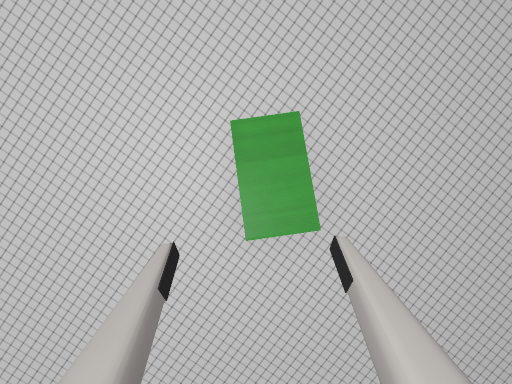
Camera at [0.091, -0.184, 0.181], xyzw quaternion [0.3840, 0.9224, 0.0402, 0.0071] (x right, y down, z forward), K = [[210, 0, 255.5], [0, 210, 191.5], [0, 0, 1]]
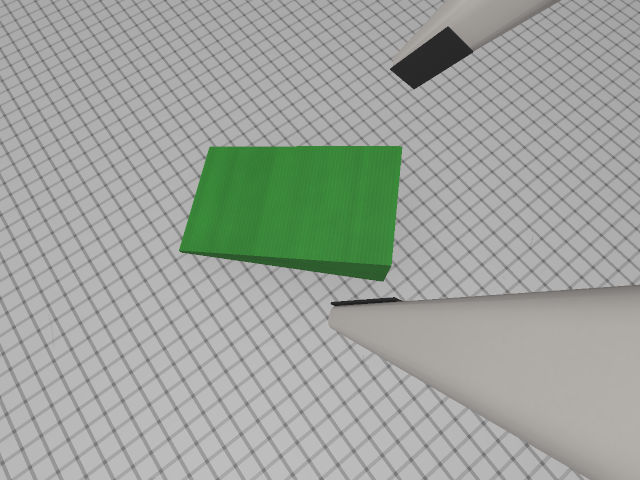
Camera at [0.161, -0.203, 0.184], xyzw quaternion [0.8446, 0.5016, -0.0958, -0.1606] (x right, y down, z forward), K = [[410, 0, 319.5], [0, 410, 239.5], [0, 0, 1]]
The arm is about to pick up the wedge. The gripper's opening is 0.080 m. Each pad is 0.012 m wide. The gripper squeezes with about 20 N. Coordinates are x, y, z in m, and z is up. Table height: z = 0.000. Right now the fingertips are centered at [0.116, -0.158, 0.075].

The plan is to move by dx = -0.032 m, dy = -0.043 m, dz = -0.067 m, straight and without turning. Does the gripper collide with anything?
Yes.

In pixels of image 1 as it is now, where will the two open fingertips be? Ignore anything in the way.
[195, 155] and [292, 152]
